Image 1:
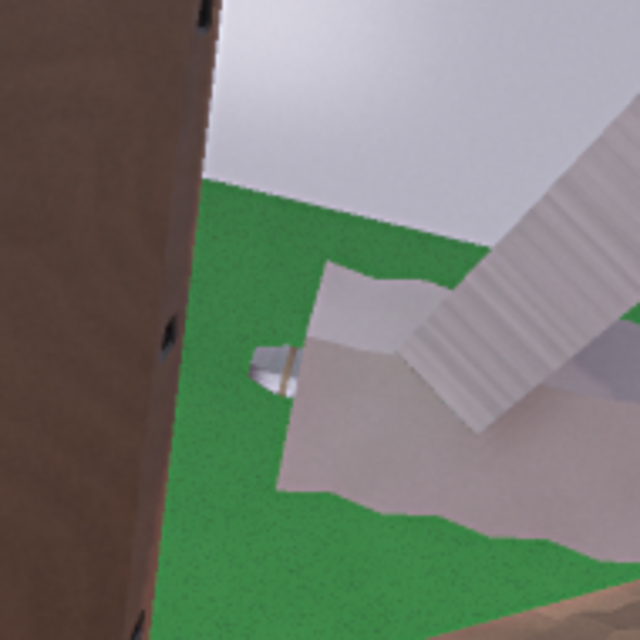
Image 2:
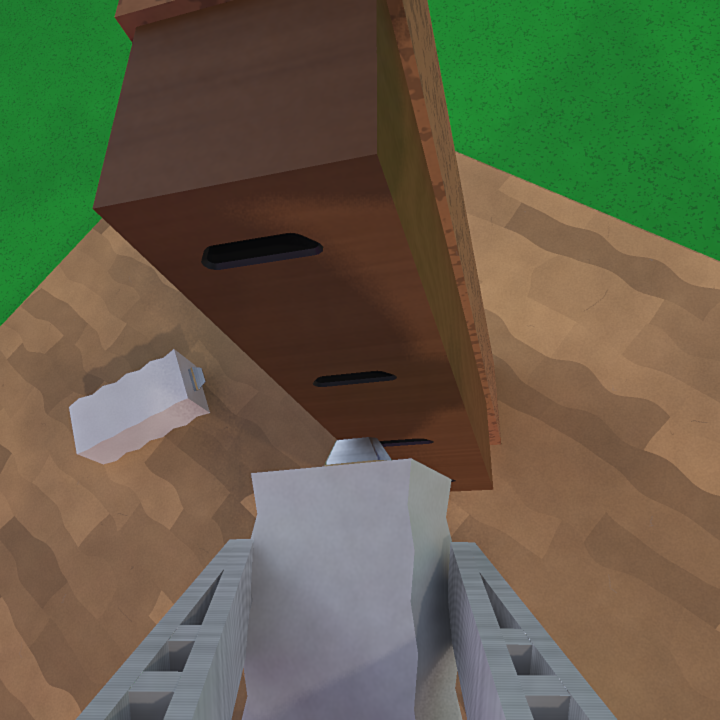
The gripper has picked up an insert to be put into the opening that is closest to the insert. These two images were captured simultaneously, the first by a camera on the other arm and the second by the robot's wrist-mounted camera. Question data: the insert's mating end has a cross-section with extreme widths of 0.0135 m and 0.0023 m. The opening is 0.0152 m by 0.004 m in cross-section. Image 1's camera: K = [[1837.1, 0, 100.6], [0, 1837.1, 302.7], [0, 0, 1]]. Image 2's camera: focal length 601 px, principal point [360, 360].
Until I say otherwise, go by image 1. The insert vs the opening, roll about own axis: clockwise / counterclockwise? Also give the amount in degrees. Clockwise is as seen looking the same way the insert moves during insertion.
counterclockwise, 9 degrees
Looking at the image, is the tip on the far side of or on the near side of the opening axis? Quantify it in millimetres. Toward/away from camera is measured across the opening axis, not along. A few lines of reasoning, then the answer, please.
Image 1: tip at [252, 360], opening at [169, 337]
Image 2: tip at [354, 439], opening at [352, 378]
Let g be the gap along the axis, d the offset away from image 1's camera, and s the offset downward in image 1
s ≈ 1.6 mm
In image 1 it looks 11.3 mm out along the axis: 0.99 g + 0.11 d = 11.3
In image 2 it looks 0.5 mm across the axis (right is positive): 1.0 d + 0.07 s = 0.5
Solving: g = 11.4 mm, d = 0.4 mm
So: far side, 0.4 mm
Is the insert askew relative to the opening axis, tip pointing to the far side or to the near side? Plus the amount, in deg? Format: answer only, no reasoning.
near side, 1 degree
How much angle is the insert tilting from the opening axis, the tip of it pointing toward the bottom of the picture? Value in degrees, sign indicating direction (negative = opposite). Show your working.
Tip at [252, 360]
30 mm back along its center line: [479, 407]
If it were straight, that would be at [482, 392]
The difference has a component of 15.5 px toward the bottom of the picture
At about 7.71 px/mm, that's 15.5 / 7.71 = 2.0 mm
Its rear end leans asin(2.0 / 30) = 4° that way, so its tip points toward the top of the picture
So: -4
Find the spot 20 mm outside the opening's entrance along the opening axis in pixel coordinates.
[319, 357]
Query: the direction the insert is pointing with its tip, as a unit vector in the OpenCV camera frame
[-0.97, -0.20, 0.14]
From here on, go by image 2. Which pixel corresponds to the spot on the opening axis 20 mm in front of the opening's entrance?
[351, 485]
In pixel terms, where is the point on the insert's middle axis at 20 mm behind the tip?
[354, 554]
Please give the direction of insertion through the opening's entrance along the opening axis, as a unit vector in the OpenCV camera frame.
[0.01, -0.91, 0.41]
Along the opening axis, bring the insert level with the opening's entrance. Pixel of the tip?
[355, 382]
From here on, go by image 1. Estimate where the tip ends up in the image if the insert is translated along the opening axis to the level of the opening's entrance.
[168, 349]
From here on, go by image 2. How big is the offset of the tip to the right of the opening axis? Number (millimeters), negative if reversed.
0.5
